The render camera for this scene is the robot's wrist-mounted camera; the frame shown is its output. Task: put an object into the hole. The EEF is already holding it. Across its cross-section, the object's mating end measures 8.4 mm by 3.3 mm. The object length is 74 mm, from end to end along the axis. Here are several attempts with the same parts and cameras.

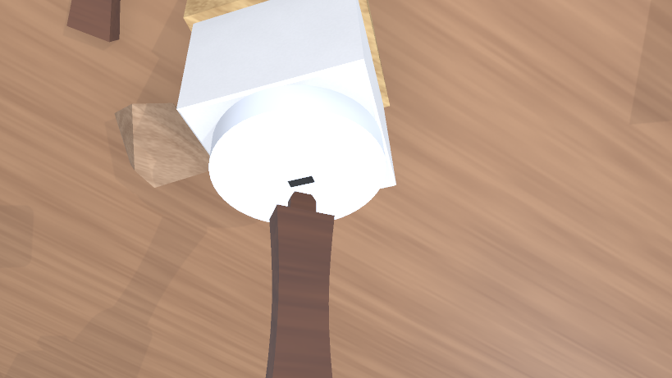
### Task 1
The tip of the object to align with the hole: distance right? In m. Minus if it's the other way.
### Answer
-0.0002
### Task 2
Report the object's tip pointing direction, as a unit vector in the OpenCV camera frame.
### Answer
[0.00, -0.85, 0.52]

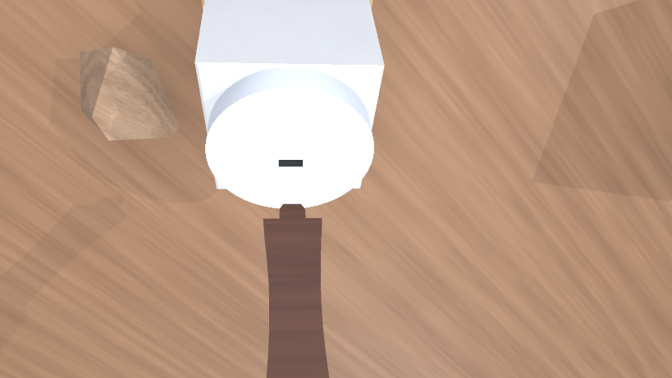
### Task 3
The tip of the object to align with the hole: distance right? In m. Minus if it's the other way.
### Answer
0.0000
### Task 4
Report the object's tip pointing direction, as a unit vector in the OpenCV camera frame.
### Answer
[-0.06, -0.80, 0.59]

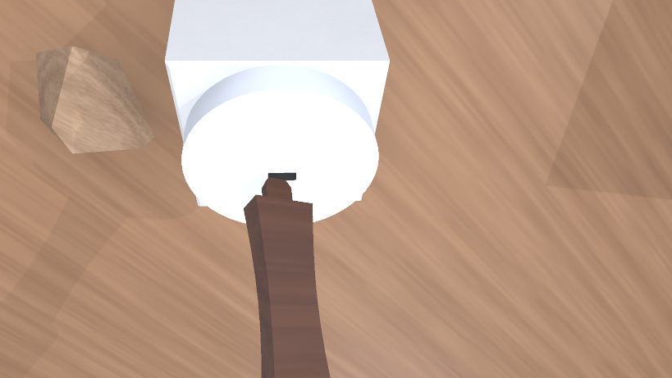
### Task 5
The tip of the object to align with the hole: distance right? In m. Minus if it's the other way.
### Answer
+0.0020
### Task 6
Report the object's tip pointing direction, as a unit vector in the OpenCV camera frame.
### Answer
[-0.13, -0.91, 0.40]

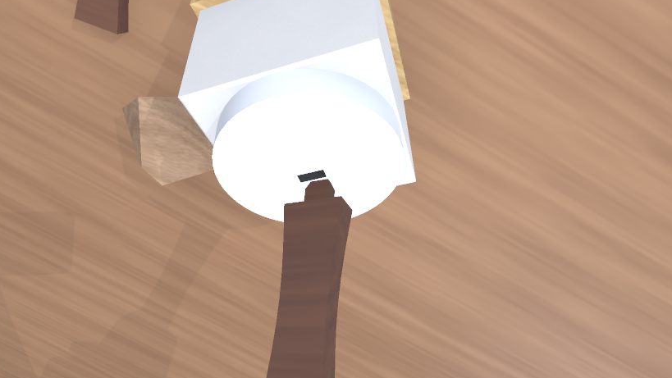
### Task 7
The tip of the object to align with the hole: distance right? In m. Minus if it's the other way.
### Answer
-0.0028
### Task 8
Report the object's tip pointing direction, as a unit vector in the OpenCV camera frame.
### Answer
[0.09, -0.90, 0.42]

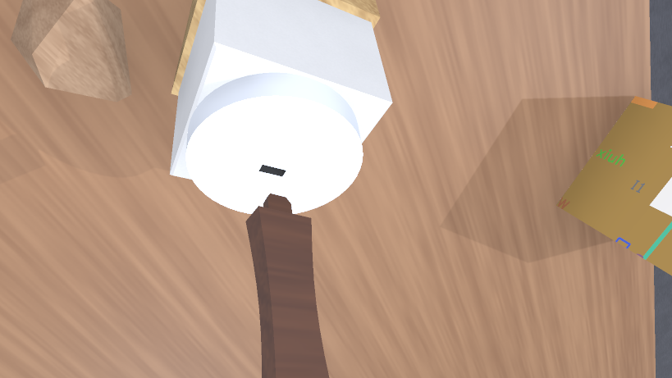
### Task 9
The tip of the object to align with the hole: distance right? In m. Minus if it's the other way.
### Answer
-0.0008
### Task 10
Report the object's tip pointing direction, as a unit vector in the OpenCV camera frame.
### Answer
[-0.13, -0.84, 0.52]

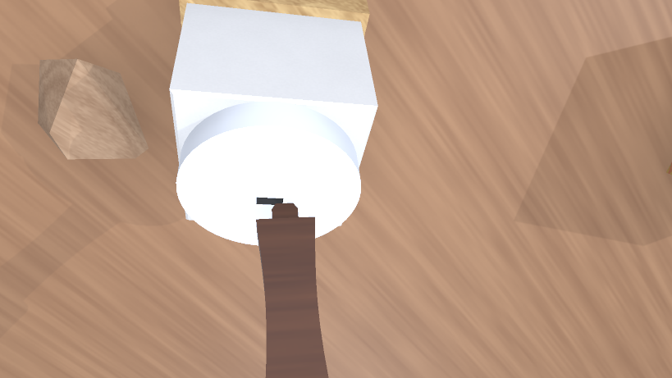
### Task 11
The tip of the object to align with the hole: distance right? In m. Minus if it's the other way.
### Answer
-0.0048
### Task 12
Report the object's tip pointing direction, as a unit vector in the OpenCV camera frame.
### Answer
[-0.10, -0.81, 0.58]

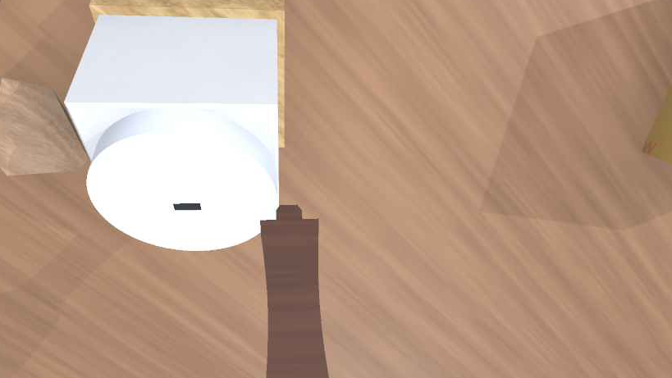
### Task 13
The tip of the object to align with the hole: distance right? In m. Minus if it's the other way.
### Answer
-0.0328
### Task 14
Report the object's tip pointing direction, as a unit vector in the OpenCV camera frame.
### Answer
[-0.08, -0.80, 0.60]

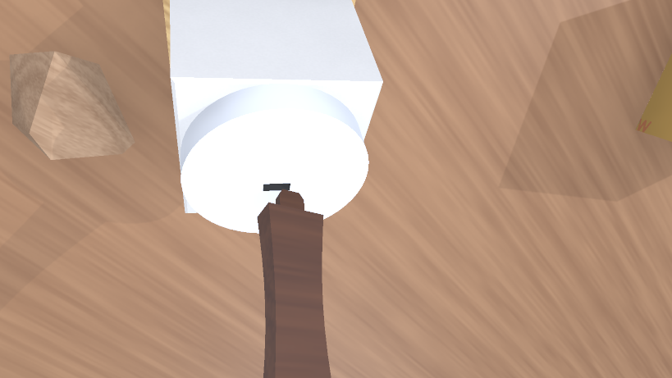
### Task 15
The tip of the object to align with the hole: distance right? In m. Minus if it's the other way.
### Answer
-0.0037
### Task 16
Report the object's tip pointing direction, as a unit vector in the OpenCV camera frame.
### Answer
[-0.07, -0.86, 0.51]
